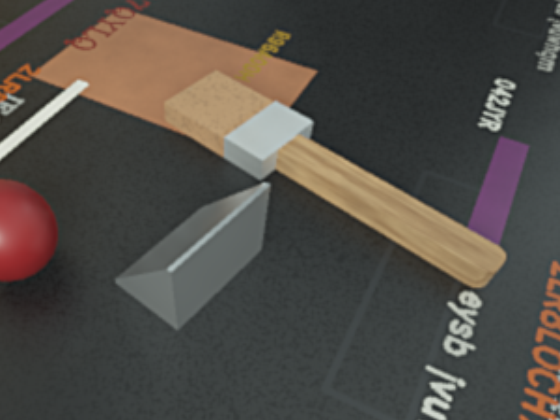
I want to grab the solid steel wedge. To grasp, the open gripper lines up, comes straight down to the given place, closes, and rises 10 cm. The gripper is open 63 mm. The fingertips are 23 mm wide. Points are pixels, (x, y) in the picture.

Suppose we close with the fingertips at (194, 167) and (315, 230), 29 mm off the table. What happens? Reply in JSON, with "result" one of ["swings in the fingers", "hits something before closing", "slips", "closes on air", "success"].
{"result": "swings in the fingers"}
